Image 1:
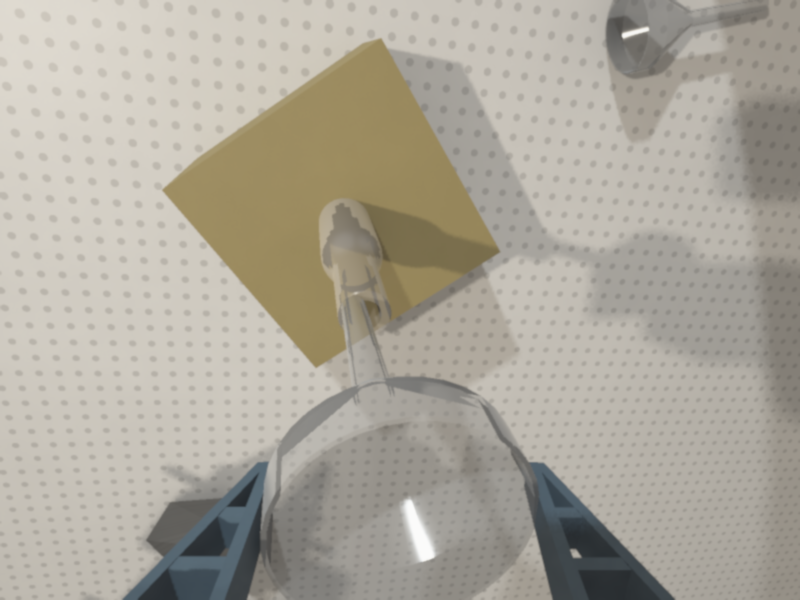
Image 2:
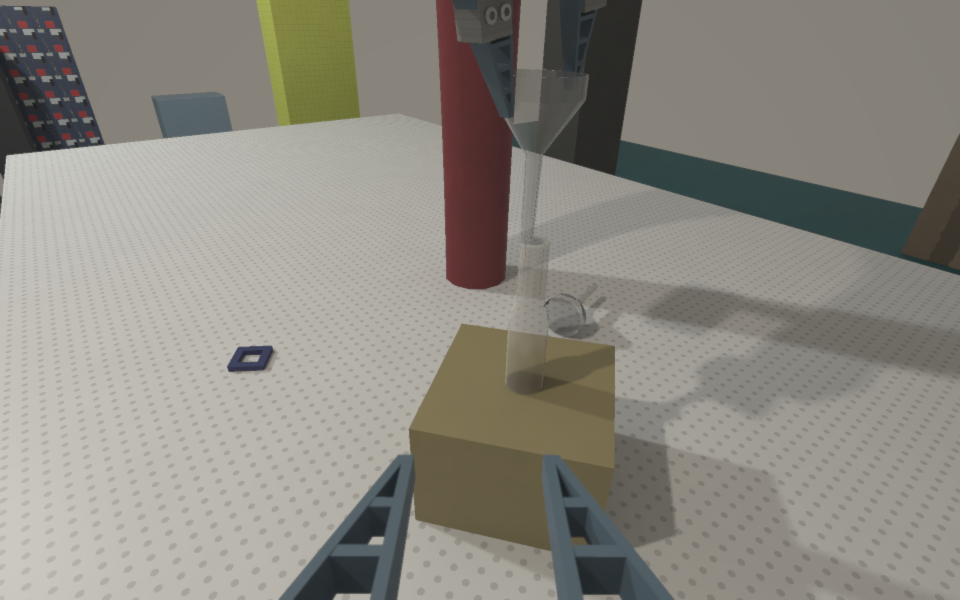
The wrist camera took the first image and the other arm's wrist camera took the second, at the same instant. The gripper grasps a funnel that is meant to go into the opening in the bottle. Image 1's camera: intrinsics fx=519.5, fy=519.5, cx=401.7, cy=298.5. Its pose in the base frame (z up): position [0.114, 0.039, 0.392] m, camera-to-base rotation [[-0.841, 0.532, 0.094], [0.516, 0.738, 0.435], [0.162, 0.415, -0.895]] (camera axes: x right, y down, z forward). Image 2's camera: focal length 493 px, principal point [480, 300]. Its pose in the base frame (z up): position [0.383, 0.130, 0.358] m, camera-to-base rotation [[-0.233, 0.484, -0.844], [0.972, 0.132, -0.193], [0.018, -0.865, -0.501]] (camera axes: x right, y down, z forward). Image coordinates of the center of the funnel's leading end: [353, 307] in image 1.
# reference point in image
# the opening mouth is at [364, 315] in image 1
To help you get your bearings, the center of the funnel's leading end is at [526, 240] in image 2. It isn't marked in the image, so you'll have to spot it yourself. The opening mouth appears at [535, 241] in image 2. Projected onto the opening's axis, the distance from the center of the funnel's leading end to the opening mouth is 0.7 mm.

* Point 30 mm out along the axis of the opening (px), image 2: [539, 185]
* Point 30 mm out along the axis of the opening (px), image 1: [377, 370]
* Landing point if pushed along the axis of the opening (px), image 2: [526, 241]
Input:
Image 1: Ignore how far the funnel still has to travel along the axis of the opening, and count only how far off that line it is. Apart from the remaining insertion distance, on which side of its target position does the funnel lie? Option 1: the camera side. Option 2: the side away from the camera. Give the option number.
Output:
1
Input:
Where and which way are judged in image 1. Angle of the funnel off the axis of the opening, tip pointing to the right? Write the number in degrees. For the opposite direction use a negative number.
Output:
-1
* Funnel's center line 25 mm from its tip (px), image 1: [363, 349]
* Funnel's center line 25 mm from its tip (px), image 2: [530, 193]
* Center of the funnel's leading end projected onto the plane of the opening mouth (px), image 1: [353, 306]
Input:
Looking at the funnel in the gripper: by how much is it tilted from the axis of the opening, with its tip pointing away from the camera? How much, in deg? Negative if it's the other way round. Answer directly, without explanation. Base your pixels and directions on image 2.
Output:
-1
